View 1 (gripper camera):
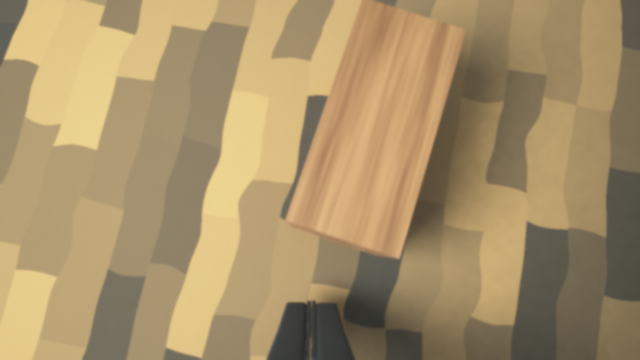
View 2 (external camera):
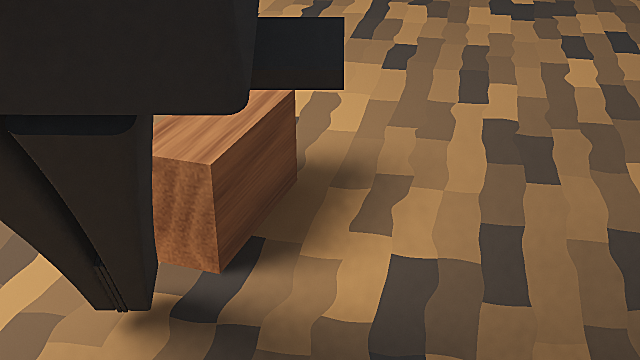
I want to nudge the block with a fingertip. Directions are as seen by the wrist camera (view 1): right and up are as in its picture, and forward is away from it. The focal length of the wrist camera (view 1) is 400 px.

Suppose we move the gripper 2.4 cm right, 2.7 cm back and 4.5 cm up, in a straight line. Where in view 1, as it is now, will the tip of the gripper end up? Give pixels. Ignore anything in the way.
(405, 181)

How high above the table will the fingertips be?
4.4 cm

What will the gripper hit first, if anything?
The block

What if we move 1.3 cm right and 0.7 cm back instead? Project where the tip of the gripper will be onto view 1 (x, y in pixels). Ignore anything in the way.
(352, 329)
